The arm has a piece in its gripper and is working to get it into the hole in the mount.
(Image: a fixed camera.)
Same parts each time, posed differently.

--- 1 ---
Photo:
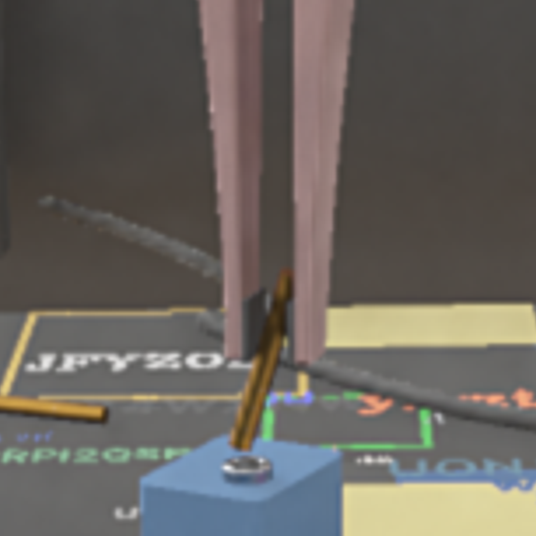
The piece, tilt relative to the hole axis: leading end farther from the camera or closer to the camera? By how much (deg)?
6 degrees farther
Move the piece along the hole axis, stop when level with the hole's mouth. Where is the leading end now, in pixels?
[240, 468]
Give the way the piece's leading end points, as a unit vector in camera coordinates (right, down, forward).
[-0.28, 0.89, 0.35]

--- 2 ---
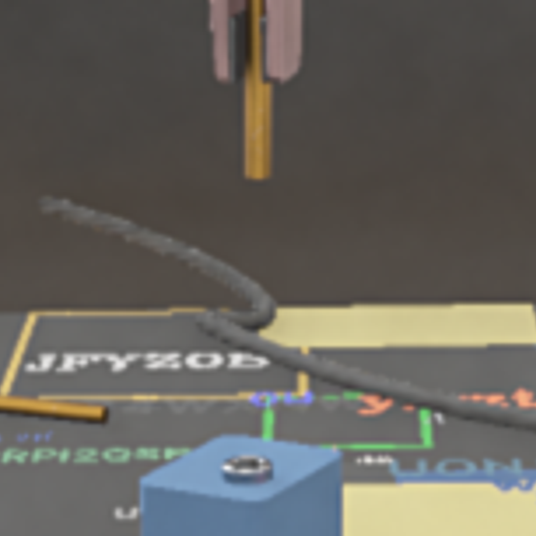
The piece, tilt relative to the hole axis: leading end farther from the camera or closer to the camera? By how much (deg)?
2 degrees closer
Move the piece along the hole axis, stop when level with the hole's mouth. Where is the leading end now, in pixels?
[265, 454]
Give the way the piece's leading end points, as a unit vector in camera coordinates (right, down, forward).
[0.00, 0.97, 0.23]
